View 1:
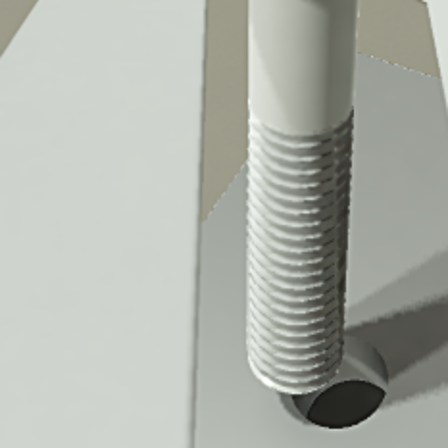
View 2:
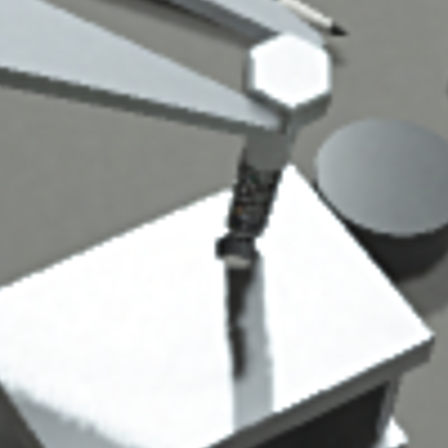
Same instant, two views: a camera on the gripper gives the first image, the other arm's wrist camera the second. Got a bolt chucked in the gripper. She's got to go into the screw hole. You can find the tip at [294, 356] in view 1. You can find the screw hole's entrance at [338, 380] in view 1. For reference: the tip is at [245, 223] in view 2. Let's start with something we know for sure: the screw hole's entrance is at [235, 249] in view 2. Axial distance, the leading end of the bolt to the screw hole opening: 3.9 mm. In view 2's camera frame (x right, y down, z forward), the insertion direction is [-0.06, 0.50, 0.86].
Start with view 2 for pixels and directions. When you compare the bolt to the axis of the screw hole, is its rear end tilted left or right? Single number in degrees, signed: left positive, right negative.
-4
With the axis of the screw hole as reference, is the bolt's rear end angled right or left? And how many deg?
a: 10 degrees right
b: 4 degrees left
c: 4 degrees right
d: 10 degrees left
c
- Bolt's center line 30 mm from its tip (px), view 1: [302, 66]
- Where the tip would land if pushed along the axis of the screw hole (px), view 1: [303, 382]
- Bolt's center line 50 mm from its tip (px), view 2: [287, 79]
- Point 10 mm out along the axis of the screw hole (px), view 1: [318, 311]
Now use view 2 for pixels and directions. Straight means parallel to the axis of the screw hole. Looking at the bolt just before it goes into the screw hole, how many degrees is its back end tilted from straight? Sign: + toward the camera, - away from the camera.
+14°
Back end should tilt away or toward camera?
away
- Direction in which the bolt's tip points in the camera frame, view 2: [-0.11, 0.27, 0.96]
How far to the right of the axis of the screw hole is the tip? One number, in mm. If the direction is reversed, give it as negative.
1
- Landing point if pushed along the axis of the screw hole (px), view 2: [243, 238]
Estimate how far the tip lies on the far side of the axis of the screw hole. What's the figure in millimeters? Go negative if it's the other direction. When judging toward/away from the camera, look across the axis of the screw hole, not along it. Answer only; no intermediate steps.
3
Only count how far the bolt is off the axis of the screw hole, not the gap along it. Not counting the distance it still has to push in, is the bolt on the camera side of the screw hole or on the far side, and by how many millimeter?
On the far side, 3 mm.
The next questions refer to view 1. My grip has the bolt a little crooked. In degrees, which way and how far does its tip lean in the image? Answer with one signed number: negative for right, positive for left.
13°
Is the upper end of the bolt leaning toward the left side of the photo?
No
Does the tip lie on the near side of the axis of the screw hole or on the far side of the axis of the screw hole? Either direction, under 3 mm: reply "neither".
neither
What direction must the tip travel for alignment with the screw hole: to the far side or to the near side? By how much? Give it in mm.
Near side, 1 mm
